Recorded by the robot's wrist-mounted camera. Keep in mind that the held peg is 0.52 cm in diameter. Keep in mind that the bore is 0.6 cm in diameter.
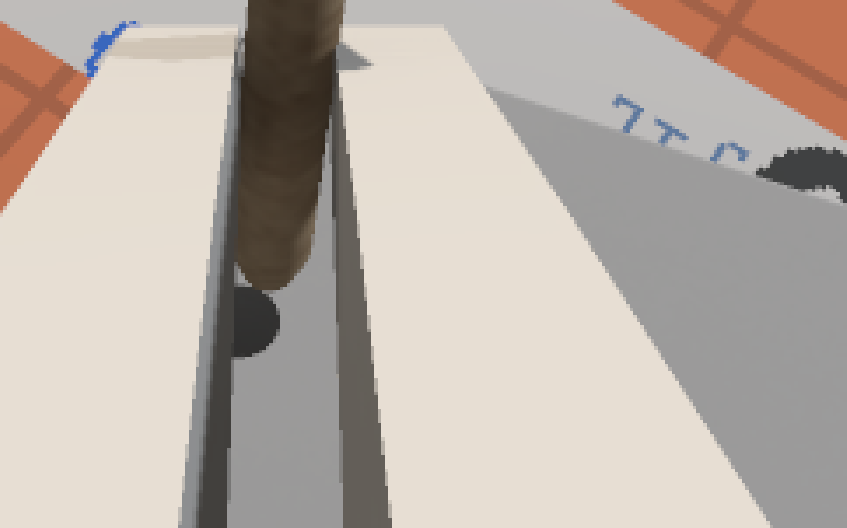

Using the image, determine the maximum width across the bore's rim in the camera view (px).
83 px
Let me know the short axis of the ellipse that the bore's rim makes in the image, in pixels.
72 px
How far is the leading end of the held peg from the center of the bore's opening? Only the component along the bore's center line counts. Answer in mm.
15.0 mm
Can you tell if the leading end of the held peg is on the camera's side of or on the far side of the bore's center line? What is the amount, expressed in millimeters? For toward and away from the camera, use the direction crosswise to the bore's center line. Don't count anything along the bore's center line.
Camera's side, 4.6 mm
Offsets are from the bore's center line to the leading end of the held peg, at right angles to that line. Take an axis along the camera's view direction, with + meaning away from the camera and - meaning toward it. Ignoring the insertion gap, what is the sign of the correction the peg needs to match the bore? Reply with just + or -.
+
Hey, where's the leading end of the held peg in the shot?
[268, 268]
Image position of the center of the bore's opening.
[238, 321]
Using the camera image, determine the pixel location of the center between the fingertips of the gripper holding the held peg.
[285, 83]
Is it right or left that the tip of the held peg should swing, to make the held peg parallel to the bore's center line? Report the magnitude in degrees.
Right, 3.5°
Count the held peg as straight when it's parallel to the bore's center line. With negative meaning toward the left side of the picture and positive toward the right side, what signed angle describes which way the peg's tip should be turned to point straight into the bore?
+3.5°
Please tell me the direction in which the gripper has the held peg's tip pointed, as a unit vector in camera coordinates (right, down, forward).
[-0.06, 0.56, 0.83]
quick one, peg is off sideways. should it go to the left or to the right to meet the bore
to the left
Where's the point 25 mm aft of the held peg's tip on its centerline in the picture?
[293, 36]
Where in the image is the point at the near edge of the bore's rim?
[239, 358]
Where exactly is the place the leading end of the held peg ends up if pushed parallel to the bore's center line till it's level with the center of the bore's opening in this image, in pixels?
[269, 378]
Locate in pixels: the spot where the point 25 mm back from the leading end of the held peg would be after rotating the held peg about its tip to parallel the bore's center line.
[265, 37]
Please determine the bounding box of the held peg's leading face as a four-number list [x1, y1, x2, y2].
[242, 246, 294, 291]
